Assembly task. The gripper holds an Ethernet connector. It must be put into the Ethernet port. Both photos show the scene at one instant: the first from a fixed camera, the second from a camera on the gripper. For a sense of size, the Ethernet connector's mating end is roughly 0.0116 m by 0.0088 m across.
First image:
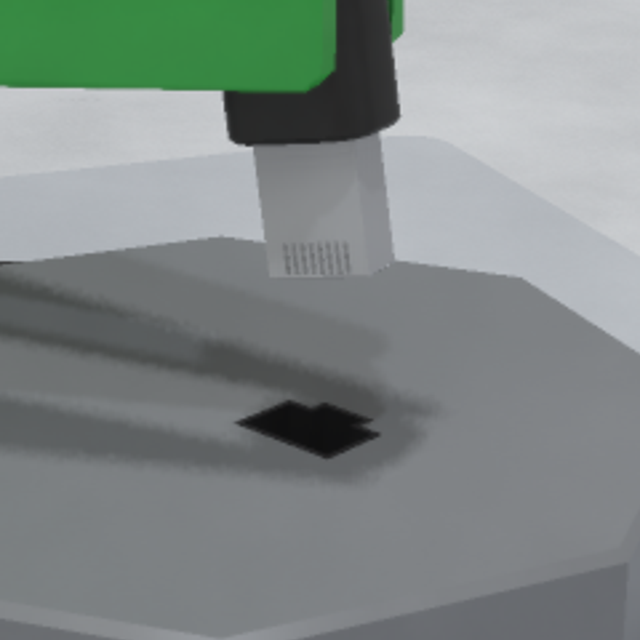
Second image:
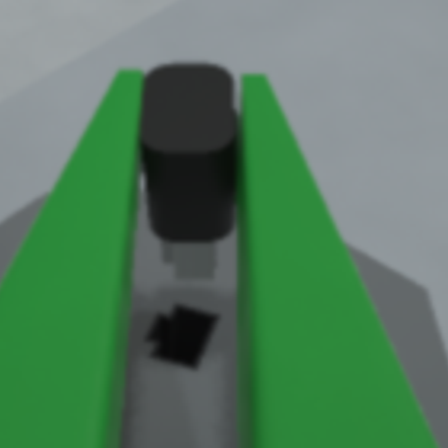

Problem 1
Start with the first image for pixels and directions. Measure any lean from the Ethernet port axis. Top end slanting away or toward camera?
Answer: away
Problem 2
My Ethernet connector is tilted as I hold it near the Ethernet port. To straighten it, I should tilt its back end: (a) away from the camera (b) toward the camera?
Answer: b
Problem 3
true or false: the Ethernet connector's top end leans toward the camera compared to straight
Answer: false
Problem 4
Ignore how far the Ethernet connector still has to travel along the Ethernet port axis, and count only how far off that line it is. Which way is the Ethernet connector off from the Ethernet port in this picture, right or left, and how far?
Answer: Right, 2.2 mm
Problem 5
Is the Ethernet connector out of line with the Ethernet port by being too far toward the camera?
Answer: Yes
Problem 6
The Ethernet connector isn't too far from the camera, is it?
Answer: No, it isn't.
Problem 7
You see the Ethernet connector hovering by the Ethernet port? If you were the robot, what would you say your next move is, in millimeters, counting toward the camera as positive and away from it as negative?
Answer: -2.3 mm
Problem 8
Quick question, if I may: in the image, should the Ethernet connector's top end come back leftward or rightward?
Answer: It should come back 8° rightward.
